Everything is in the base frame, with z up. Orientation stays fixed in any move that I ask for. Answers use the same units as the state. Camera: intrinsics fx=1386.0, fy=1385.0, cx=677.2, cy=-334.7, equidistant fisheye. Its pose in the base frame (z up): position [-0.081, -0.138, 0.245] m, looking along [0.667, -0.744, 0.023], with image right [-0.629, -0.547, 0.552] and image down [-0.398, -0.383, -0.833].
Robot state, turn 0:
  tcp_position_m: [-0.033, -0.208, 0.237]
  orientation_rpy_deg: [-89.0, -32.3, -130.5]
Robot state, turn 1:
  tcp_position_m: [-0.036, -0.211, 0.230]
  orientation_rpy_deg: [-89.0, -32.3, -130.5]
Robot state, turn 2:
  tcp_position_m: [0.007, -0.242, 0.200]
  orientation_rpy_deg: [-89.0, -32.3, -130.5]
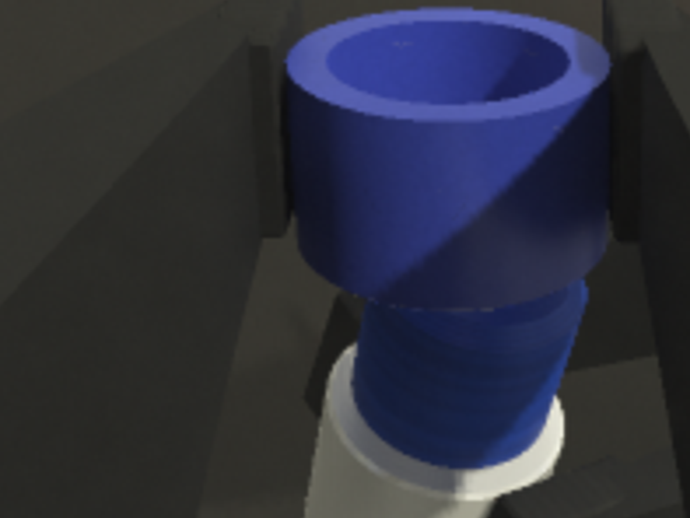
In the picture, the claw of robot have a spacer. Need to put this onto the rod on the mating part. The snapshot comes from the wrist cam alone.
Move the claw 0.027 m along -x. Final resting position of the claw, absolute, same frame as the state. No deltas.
[-0.020, -0.242, 0.200]
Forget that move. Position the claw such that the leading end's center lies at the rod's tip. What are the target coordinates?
[0.008, -0.251, 0.196]
